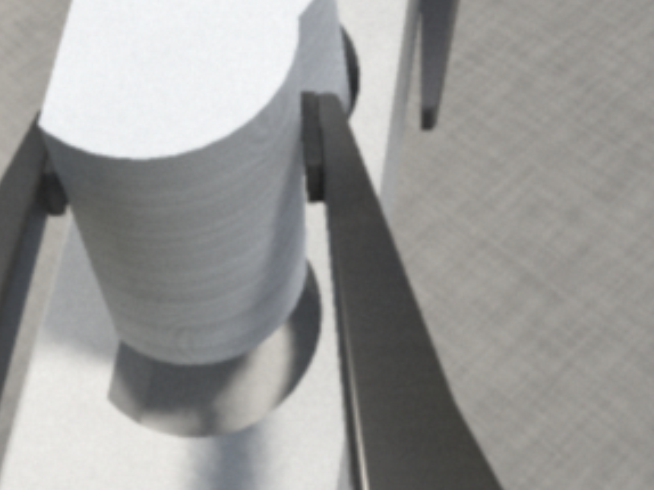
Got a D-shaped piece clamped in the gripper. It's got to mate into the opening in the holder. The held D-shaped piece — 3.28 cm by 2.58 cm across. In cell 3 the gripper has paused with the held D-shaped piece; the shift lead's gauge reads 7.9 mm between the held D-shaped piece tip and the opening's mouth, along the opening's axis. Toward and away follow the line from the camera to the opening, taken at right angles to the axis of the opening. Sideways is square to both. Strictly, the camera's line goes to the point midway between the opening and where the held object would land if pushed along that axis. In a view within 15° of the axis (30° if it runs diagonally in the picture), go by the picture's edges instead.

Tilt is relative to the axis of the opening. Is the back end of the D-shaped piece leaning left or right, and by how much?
Right, 5.9°
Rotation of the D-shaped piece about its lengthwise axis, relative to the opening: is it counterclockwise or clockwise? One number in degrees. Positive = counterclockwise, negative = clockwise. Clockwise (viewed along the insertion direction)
2.3
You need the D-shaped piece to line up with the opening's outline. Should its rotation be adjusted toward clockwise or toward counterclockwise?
It should be adjusted toward clockwise.
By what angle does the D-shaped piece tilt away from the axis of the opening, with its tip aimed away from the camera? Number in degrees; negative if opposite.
-1.5
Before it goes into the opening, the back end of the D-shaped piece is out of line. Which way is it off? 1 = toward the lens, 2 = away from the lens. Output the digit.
2
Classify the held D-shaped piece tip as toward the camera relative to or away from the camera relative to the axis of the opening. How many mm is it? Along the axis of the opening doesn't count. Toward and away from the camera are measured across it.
4.9 mm away
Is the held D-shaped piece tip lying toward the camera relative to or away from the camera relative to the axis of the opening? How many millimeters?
4.9 mm away
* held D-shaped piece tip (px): (197, 260)
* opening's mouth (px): (200, 315)
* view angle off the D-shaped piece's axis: 26.1 degrees
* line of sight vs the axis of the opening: 21.6 degrees
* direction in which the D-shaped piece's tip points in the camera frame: [0.06, 0.53, 0.84]
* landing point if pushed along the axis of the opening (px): (205, 279)
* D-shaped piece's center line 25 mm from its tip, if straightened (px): (164, 190)
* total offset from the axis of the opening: 5.9 mm
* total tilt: 6.1 degrees
